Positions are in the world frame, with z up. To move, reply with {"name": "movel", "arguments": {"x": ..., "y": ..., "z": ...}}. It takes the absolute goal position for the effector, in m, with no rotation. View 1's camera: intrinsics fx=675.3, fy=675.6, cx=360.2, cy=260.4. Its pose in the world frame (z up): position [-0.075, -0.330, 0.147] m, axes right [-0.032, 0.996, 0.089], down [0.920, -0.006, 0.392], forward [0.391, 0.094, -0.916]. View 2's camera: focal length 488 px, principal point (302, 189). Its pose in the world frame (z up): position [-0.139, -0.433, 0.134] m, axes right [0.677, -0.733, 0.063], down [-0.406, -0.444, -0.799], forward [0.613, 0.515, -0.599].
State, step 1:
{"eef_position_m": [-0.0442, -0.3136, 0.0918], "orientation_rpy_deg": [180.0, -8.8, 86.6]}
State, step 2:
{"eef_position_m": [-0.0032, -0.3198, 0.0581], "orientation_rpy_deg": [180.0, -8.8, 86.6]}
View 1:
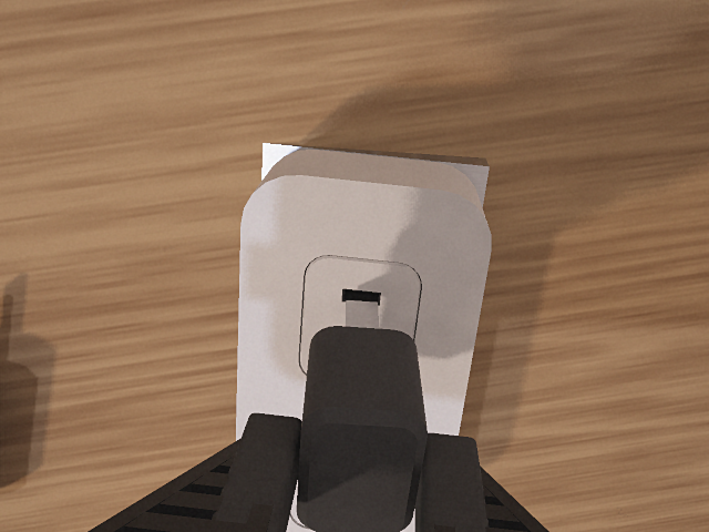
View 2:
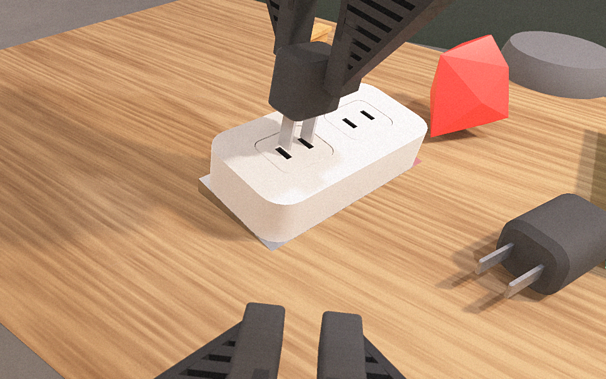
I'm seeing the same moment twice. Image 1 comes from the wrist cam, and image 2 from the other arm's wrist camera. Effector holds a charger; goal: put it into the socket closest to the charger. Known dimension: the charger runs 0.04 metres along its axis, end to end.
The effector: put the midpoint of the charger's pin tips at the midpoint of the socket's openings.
{"name": "movel", "arguments": {"x": -0.0032, "y": -0.3197, "z": 0.0561}}

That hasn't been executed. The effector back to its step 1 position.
{"name": "movel", "arguments": {"x": -0.0442, "y": -0.3136, "z": 0.0918}}

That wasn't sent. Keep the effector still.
{"name": "movel", "arguments": {"x": -0.0032, "y": -0.3198, "z": 0.0581}}

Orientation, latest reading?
[180.0, -8.8, 86.6]
